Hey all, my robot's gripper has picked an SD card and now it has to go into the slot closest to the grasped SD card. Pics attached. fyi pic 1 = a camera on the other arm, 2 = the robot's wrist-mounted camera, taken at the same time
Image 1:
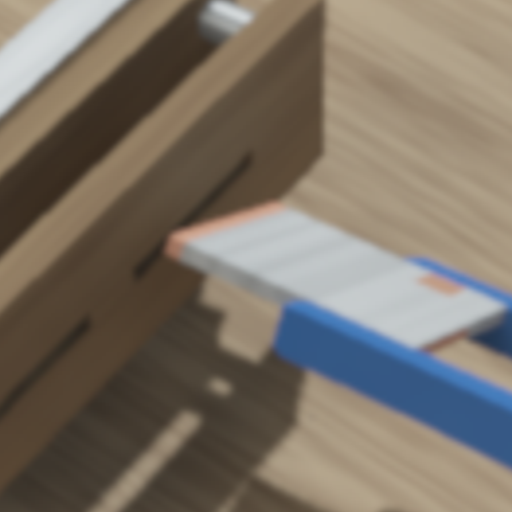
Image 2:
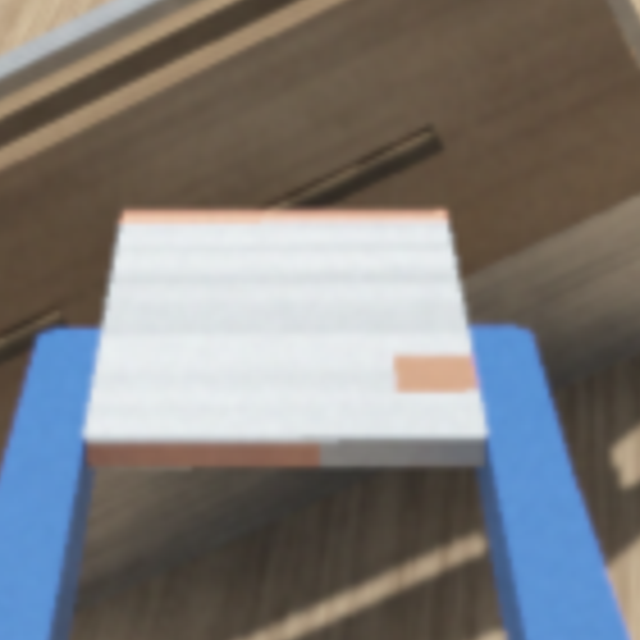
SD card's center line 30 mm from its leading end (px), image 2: [285, 435]
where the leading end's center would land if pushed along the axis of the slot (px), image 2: [284, 200]
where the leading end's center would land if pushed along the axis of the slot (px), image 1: [190, 212]
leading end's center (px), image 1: [221, 226]
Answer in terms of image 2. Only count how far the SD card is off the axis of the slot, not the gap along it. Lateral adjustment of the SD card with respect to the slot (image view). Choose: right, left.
Right
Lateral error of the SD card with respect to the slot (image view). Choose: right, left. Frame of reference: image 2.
Left
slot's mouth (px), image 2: [296, 205]
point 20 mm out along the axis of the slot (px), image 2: [299, 329]
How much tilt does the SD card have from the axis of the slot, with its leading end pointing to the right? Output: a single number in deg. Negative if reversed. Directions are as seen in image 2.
0
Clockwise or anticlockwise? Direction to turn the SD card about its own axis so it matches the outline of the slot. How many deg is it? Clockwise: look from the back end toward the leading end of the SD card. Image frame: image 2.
anticlockwise, 27°
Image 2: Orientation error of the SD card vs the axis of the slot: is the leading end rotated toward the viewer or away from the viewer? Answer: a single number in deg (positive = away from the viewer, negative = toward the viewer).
0
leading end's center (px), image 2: [284, 224]
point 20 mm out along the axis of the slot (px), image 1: [339, 281]
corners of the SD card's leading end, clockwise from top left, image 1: [169, 235], [274, 202], [270, 219], [164, 252]
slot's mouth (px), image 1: [194, 215]
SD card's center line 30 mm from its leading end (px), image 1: [444, 328]
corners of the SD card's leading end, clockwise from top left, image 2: [123, 212], [444, 210], [444, 236], [124, 237]
